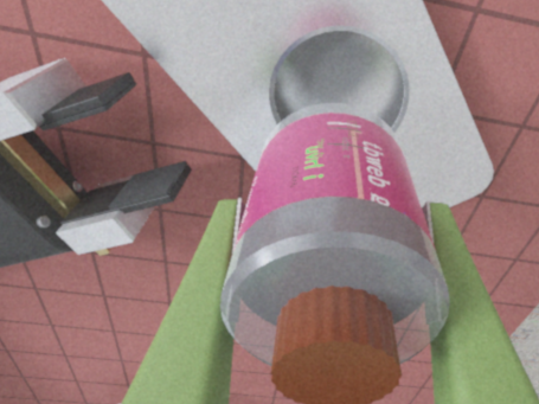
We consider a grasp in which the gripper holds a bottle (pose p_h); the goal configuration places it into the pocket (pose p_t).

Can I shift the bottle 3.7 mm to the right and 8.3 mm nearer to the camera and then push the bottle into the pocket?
Yes. It's already straight, so go ahead.
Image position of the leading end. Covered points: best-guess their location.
(332, 167)
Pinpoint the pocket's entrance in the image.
(339, 100)
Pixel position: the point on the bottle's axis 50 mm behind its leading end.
(334, 275)
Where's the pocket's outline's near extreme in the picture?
(336, 31)
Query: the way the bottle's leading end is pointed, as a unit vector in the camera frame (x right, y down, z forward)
[-0.01, -0.59, 0.81]
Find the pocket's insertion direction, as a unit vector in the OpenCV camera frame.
[-0.01, -0.61, 0.79]
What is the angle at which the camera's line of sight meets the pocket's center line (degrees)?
24°
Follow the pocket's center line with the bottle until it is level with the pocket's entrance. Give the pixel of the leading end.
(331, 118)
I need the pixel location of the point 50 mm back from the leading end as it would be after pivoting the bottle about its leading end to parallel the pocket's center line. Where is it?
(334, 279)
